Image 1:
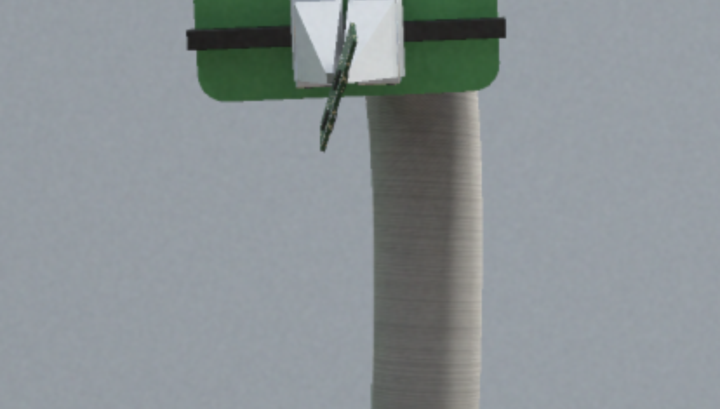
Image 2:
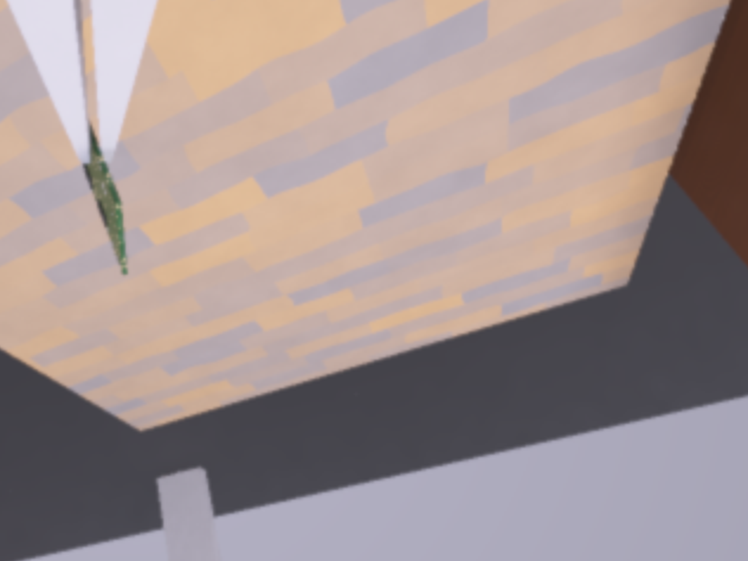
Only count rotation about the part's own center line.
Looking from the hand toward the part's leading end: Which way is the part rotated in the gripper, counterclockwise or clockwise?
counterclockwise

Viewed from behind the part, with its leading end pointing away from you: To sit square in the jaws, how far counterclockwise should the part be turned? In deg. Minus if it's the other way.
-19

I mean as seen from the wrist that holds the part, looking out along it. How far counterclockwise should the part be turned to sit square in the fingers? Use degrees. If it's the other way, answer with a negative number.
-19
